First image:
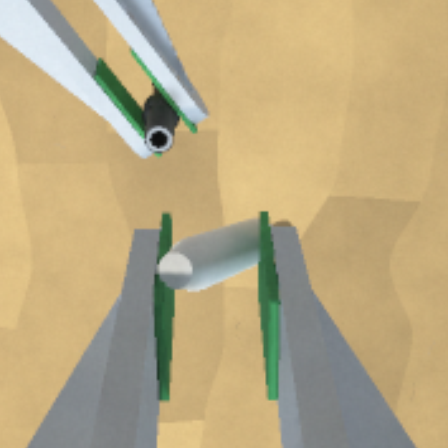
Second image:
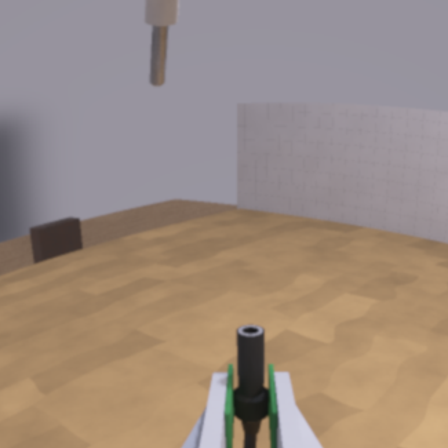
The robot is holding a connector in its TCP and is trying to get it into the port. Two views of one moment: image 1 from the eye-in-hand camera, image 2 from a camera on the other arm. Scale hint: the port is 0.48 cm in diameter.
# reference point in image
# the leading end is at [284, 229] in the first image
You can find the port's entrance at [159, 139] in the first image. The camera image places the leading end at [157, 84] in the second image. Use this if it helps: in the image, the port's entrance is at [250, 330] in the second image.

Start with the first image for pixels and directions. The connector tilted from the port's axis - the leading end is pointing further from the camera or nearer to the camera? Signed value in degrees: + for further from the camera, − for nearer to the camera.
19
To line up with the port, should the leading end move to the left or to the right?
Left
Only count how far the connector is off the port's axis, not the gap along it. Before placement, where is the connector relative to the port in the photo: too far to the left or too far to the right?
It's too far to the right.
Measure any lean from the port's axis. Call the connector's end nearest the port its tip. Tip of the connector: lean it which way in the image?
Left
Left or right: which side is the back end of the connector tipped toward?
Left
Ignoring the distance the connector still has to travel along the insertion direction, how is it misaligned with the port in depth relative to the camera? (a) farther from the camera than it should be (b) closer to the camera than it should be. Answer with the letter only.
b
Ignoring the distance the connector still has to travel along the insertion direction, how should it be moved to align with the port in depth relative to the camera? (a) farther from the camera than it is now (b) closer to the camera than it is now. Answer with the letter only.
a
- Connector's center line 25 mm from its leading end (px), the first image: [243, 245]
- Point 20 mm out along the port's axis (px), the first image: [156, 166]
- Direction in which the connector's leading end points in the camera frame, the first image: [0.35, -0.15, 0.92]
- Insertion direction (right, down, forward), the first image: [-0.03, -0.46, 0.89]
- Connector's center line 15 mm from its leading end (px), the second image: [160, 32]
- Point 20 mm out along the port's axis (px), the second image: [250, 260]
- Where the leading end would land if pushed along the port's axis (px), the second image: [170, 314]
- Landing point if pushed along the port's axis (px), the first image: [260, 124]
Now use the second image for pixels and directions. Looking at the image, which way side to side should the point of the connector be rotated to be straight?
Right
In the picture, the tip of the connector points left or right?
left
